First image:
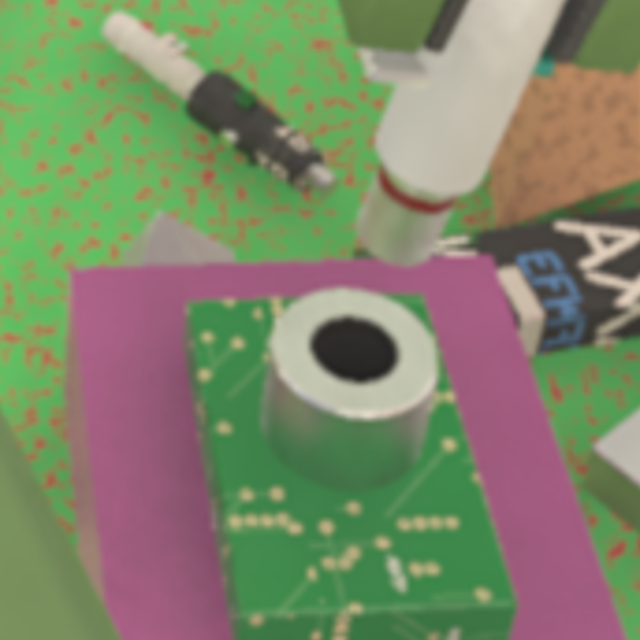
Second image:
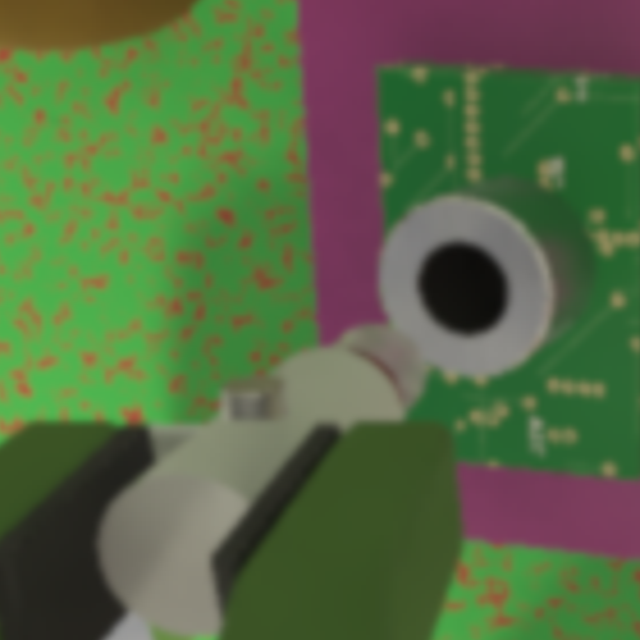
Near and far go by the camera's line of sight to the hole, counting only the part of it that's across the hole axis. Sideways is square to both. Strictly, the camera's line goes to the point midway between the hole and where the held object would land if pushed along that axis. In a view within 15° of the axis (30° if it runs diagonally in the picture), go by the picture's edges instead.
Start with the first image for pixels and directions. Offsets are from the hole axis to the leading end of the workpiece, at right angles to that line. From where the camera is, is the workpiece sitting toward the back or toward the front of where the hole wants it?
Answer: front
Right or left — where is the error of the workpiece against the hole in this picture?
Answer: Right
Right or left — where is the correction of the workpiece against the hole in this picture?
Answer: Left
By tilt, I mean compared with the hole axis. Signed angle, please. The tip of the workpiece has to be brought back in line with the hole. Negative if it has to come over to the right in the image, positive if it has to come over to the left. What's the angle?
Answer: -10°
